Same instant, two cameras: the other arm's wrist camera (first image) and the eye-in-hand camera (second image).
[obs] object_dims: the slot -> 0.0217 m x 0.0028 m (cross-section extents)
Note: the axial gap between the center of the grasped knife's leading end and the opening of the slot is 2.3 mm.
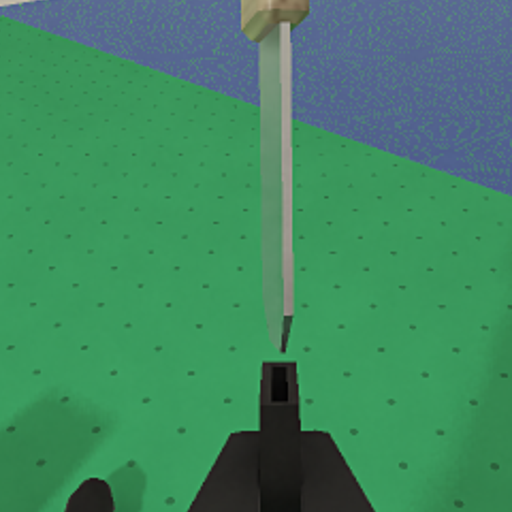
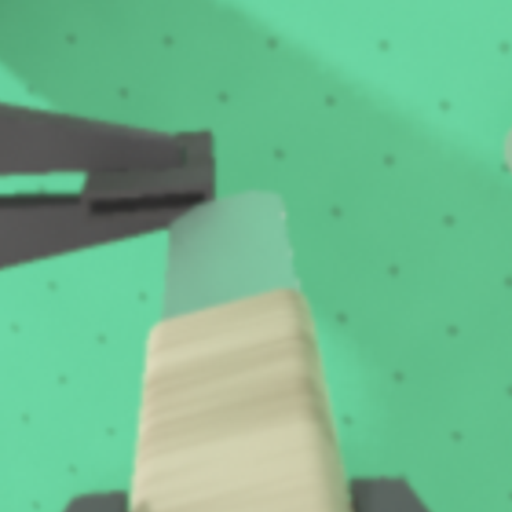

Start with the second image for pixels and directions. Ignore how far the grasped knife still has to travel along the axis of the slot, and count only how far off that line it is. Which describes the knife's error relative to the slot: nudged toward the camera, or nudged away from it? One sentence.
It's nudged toward the camera.
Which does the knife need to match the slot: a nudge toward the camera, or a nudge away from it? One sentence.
It needs a nudge away from the camera.
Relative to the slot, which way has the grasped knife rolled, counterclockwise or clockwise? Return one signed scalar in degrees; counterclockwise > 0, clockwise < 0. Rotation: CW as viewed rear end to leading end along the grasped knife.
11
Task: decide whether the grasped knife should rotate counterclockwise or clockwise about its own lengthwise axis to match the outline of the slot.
Clockwise
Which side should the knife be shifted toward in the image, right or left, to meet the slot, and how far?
Left, 14.4 mm
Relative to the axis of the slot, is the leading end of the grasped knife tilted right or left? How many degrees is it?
0°
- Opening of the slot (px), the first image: (279, 380)
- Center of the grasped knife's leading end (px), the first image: (277, 346)
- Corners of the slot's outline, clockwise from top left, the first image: (271, 363), (286, 363), (288, 401), (270, 401)
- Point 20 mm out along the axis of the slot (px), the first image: (277, 263)
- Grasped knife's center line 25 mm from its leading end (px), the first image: (275, 214)
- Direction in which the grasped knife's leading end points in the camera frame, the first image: [0.01, 1.00, 0.06]
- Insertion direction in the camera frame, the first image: [0.01, 1.00, 0.06]
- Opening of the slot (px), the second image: (148, 204)
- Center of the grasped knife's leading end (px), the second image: (225, 200)
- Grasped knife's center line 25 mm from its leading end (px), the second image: (227, 246)
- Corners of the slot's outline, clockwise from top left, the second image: (89, 201), (205, 192), (206, 206), (91, 215)
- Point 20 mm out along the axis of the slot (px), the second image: (142, 240)
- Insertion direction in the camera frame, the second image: [-0.03, -0.21, 0.98]
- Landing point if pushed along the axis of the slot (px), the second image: (225, 196)
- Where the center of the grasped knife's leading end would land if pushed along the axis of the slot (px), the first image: (277, 358)
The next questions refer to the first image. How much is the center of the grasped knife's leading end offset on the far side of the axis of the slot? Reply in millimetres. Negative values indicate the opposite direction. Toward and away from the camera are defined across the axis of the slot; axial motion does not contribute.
14.6
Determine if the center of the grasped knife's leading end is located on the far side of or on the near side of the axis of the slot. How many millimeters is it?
14.6 mm to the far side
